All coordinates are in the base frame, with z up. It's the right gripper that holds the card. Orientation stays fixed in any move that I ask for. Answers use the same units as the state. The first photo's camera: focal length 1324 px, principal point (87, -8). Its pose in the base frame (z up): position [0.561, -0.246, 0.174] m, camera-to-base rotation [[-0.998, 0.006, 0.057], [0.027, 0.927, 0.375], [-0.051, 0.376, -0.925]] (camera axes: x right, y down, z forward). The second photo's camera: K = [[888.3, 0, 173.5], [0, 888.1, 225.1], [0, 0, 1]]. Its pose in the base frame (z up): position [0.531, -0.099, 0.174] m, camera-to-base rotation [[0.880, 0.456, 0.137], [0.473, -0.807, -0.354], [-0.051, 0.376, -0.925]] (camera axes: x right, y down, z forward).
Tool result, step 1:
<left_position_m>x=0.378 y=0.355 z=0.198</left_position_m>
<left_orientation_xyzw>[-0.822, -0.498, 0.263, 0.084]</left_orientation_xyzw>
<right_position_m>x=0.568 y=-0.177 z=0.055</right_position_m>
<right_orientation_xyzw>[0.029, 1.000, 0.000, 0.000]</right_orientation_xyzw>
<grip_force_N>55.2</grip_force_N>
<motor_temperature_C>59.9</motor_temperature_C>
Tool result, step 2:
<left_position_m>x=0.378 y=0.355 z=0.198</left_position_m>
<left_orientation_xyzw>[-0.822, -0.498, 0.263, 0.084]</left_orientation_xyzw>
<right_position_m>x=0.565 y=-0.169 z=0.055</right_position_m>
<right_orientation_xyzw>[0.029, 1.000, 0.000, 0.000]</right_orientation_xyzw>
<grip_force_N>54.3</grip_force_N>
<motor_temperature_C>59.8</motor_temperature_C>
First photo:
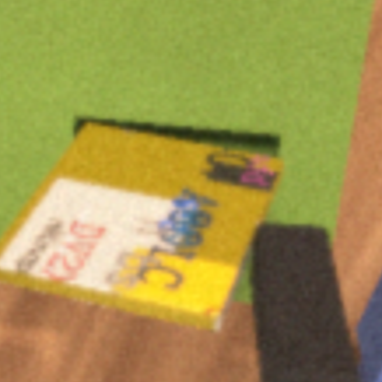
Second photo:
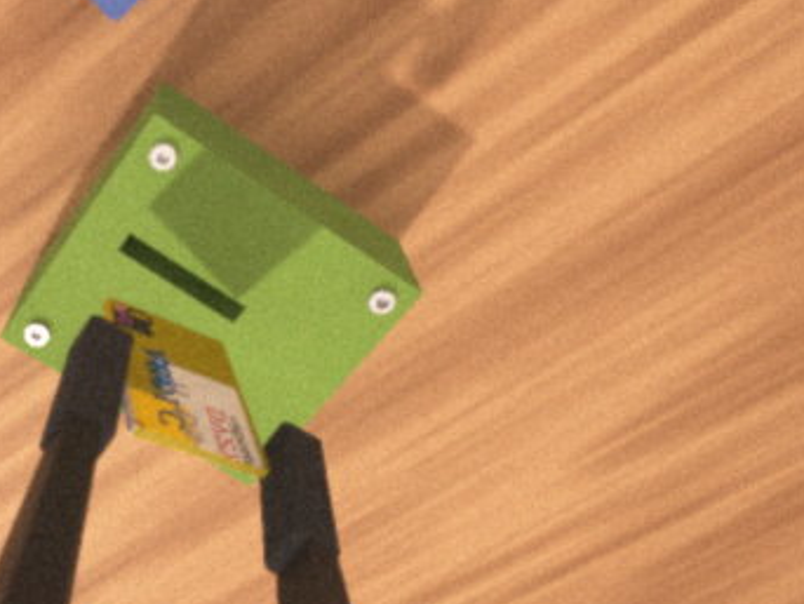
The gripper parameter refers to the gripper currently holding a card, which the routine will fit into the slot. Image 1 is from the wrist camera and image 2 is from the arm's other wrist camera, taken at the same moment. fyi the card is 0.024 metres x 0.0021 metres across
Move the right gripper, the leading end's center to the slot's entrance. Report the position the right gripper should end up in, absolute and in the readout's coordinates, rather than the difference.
x=0.566 y=-0.164 z=0.045
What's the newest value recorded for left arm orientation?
[-0.822, -0.498, 0.263, 0.084]
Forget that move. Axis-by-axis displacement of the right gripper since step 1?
x=-0.003 y=0.008 z=0.000
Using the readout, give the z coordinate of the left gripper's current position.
0.198
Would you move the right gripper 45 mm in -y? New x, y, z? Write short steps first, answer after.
Now at x=0.565 y=-0.169 z=0.055
Move by x=0.000 y=-0.045 z=0.000
x: 0.565 + 0.000 = 0.565
y: -0.169 - 0.045 = -0.214
z: 0.055 + 0.000 = 0.055
Answer: x=0.565 y=-0.214 z=0.055
